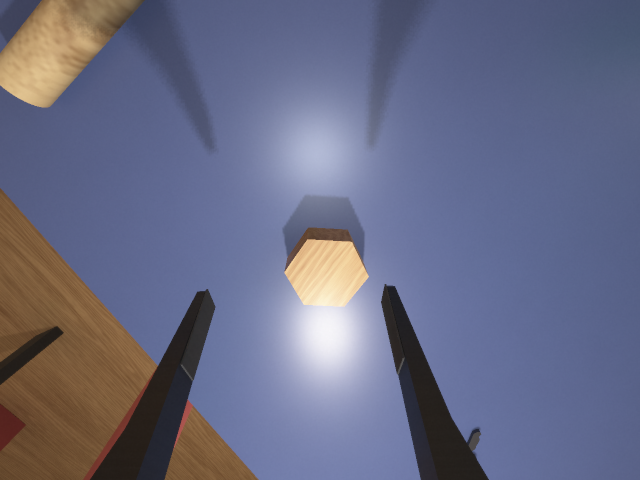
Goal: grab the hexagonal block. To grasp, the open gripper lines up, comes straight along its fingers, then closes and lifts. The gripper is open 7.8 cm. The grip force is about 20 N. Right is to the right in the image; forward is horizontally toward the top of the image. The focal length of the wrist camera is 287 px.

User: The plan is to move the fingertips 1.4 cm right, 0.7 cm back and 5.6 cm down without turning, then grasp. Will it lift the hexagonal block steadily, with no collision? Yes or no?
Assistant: Yes
